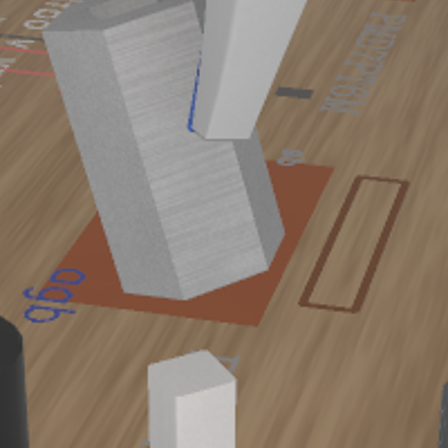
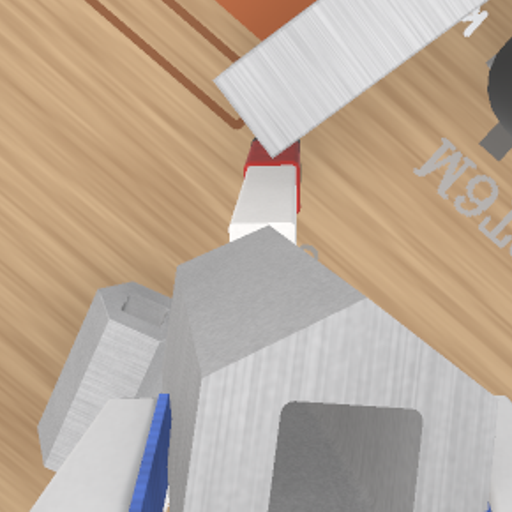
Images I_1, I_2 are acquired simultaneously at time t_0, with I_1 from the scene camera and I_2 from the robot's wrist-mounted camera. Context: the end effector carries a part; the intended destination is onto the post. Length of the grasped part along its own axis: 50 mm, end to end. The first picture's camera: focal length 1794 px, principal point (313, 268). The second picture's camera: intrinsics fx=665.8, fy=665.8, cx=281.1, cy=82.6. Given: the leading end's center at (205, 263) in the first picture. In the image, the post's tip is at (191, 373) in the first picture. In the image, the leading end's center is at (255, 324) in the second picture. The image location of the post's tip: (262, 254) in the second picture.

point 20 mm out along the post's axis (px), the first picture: (191, 279)
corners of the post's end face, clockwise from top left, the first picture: (146, 365), (206, 349), (237, 380), (176, 397)
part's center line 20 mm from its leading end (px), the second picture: (279, 366)
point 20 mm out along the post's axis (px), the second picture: (256, 299)
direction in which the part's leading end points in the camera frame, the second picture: [-0.20, 0.08, 0.98]
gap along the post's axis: 22.5 mm
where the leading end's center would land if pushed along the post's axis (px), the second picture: (262, 269)
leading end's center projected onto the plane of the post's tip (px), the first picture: (206, 369)

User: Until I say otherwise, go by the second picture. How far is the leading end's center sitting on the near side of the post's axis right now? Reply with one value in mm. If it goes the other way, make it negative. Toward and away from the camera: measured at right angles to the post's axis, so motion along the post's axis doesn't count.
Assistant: -2.9

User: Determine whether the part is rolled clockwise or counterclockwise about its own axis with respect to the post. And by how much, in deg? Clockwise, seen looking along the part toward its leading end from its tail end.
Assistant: 10° clockwise

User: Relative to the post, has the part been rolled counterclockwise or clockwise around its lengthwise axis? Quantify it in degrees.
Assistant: 10° clockwise

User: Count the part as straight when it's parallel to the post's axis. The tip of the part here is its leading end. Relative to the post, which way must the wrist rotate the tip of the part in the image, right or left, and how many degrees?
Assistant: Right, 11 degrees

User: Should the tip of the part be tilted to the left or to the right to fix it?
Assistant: The tip should be tilted to the right.

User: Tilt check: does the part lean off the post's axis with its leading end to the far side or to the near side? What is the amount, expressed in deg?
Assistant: 12° to the far side

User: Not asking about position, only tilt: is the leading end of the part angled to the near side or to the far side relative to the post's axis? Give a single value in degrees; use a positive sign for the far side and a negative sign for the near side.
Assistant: 12

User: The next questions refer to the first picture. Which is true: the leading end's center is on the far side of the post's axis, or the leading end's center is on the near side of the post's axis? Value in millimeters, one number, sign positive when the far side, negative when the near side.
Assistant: 1.3

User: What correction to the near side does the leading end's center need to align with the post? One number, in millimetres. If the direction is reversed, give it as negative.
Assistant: 1.3
